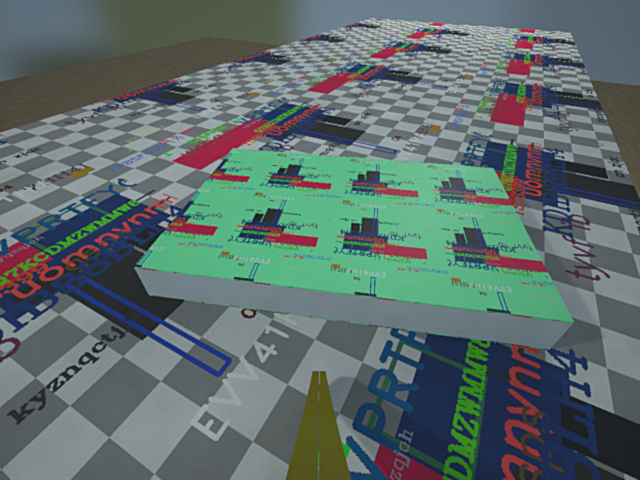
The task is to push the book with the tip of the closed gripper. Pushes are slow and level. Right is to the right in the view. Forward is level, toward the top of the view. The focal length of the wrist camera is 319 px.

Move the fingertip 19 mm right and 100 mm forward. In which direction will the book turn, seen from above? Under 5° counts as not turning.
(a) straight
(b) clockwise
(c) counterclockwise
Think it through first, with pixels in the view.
The push goes from (319, 380) to (347, 235).
In the view, it goes mostly up.
The center of mass is at (348, 221). Projected to the push's height, it's at (347, 227).
The push's line passes through the center of mass.
Pushing up, through the center of mass, slides it with almost no turn.
Answer: a

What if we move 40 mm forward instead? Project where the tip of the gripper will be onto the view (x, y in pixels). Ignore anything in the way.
(319, 306)

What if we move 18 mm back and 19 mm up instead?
(319, 406)
